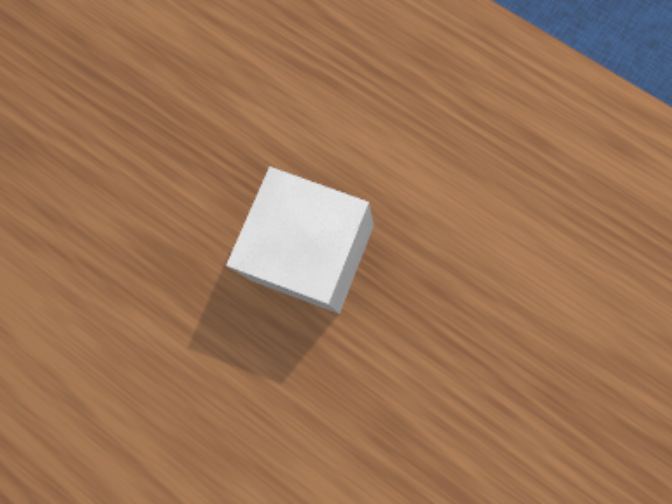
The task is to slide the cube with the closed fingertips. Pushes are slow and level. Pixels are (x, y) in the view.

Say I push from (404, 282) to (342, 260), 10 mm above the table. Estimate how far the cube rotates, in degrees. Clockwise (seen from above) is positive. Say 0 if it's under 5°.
0

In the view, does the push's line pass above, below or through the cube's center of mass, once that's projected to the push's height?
Through it

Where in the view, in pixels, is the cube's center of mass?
(306, 243)

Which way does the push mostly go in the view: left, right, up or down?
left
